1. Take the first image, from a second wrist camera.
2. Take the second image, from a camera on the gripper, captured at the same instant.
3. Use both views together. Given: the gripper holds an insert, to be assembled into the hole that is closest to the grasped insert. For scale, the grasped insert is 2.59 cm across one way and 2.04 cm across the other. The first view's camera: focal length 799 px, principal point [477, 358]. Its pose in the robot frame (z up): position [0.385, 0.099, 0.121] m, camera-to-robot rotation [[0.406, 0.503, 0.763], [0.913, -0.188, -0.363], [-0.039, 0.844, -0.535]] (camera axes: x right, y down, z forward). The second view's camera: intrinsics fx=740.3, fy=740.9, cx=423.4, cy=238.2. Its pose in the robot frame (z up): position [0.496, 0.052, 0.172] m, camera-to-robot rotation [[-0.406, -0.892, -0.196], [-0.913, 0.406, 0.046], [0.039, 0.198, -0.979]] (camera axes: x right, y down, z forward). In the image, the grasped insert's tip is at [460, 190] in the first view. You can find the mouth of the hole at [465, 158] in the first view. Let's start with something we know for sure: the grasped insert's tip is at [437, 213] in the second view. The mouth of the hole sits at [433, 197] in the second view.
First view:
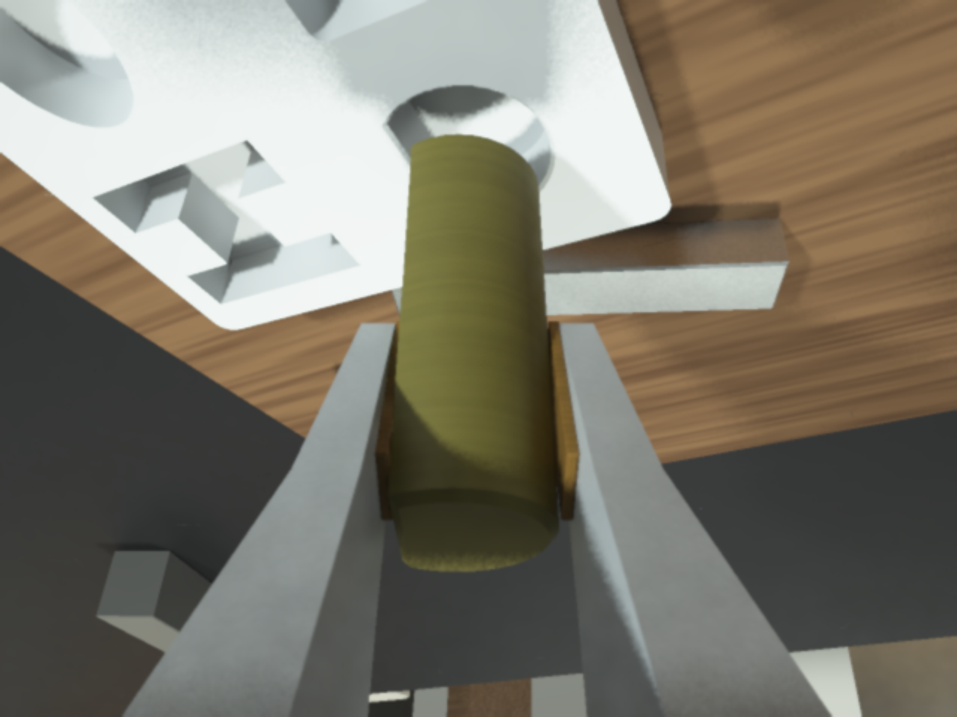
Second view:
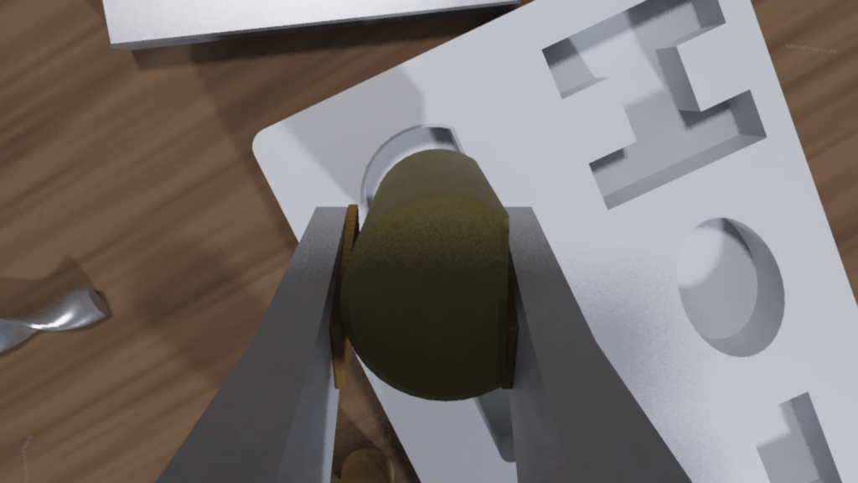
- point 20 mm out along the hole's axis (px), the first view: [459, 247]
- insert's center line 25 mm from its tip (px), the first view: [458, 311]
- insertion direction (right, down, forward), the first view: [0.04, -0.84, 0.54]
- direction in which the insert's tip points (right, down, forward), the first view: [0.00, -0.83, 0.55]
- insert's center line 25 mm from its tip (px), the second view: [440, 240]
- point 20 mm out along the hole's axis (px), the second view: [439, 213]
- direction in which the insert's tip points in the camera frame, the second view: [0.00, -0.22, 0.98]
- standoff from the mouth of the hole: 9.3 mm
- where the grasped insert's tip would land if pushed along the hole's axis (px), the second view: [435, 206]
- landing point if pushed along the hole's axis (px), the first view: [463, 150]
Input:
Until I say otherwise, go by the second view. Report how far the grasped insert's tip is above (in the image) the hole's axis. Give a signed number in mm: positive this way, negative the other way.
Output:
-1.8
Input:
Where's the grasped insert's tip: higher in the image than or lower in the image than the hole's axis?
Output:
lower
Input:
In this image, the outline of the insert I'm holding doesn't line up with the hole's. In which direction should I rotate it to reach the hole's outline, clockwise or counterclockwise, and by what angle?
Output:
Counterclockwise, 25°.
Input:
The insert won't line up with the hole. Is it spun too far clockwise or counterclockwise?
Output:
It's spun 25° too far clockwise.
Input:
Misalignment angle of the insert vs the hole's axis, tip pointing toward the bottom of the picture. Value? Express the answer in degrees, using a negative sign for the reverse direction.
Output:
-1
